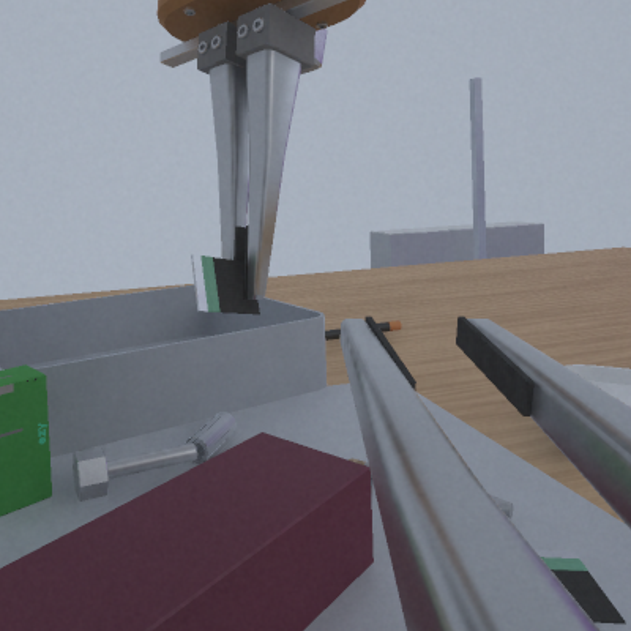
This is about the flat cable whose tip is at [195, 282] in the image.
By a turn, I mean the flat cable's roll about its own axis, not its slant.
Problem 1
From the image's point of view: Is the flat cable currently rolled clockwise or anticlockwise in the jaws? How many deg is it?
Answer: Anticlockwise, 16°
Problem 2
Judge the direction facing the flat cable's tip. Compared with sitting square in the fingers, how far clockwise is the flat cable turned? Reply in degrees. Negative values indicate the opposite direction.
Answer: -16
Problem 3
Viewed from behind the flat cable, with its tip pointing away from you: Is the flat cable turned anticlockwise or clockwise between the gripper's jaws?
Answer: Clockwise
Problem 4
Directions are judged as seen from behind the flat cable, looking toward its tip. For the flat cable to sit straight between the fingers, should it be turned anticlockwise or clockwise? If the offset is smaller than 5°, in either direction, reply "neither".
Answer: Anticlockwise
